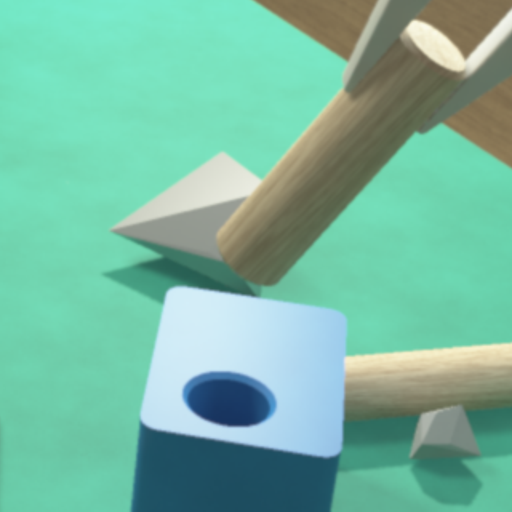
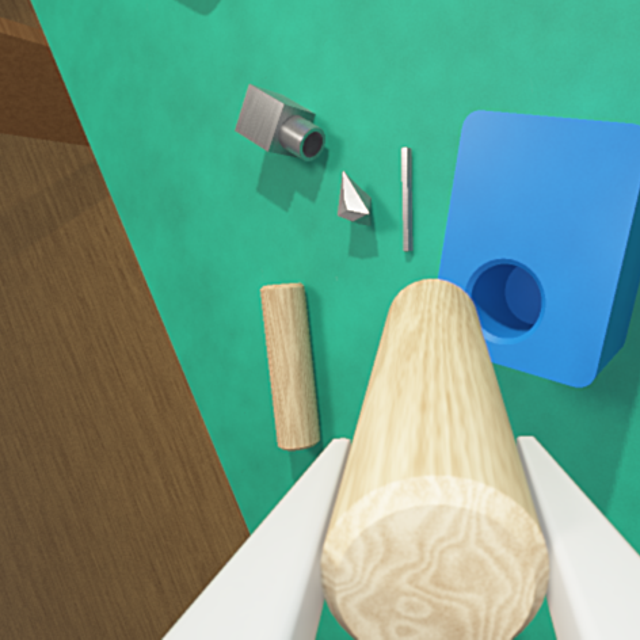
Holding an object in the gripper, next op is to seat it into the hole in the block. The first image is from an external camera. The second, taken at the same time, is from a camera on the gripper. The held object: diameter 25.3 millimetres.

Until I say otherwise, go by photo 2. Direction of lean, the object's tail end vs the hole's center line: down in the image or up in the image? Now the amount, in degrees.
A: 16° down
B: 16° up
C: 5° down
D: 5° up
A
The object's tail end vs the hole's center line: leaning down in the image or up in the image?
Down
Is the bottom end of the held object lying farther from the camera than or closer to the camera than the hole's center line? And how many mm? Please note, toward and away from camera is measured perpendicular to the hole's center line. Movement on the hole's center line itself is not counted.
Farther, 1 mm
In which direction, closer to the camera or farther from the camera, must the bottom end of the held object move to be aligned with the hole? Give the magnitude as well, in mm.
Closer, 1 mm
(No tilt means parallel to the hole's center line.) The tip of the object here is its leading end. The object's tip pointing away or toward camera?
away
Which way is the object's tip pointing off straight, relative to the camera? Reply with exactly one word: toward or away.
away
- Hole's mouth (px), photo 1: (229, 398)
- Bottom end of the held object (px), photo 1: (245, 260)
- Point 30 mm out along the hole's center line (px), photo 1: (238, 324)
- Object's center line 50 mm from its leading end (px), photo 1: (337, 156)
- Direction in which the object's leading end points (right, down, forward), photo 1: [-0.50, 0.70, 0.50]
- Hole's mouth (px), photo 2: (503, 302)
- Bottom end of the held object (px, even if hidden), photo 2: (432, 321)
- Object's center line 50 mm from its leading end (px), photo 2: (433, 396)
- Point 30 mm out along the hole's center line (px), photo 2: (470, 311)
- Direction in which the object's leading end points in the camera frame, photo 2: [-0.02, -0.28, 0.96]
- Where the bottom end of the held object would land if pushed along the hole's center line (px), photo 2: (501, 301)
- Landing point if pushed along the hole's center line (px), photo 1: (227, 398)
